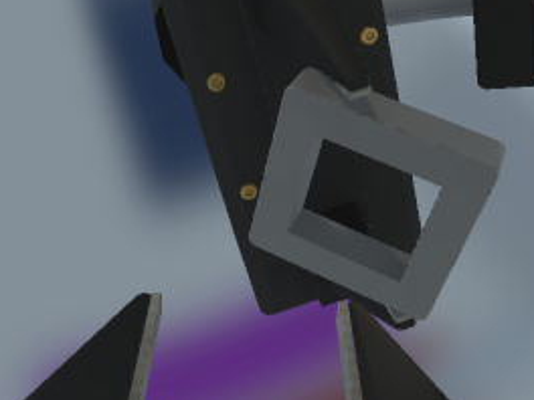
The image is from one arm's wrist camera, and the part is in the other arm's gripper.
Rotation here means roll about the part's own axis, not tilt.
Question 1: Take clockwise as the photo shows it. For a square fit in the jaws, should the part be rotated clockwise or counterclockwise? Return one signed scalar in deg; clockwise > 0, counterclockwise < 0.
-27

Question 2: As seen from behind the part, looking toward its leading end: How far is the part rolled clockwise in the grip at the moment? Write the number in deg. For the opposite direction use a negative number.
-27

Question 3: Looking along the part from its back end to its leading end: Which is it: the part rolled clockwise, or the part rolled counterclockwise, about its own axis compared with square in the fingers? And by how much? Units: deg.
counterclockwise, 27 deg

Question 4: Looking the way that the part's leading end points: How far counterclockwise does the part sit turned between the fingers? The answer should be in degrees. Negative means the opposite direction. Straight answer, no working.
27
